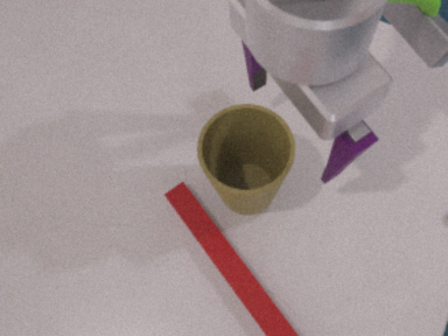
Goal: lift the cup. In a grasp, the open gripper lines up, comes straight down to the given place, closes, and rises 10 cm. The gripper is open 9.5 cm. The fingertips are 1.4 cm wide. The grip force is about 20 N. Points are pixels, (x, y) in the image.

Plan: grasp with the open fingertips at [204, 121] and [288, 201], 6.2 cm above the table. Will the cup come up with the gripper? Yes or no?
Yes
